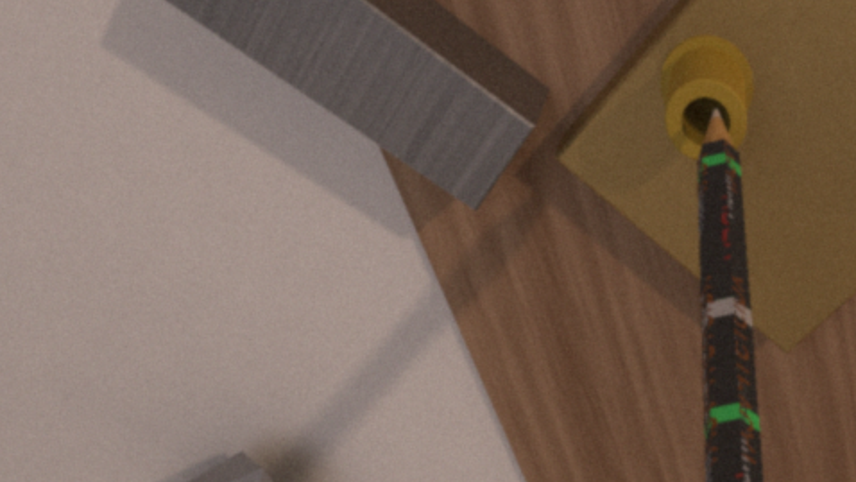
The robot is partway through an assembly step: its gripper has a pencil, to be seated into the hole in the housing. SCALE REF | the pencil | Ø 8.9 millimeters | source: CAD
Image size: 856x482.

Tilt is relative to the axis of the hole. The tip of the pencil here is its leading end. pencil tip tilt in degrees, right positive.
-2
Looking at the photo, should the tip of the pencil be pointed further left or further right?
It should be pointed further right.
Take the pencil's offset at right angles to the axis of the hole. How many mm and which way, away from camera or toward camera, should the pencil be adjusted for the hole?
3.9 mm away from the camera.
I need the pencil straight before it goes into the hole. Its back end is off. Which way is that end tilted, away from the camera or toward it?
Away from the camera.
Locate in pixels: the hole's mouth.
[705, 122]
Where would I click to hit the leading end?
[715, 111]
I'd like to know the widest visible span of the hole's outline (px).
50
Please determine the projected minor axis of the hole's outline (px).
48
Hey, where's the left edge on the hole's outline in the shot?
[681, 120]
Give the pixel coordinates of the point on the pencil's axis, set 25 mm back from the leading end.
[719, 179]
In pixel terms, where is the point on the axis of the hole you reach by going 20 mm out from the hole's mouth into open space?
[704, 157]
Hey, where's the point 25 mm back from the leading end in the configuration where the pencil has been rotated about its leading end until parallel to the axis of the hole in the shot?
[715, 156]
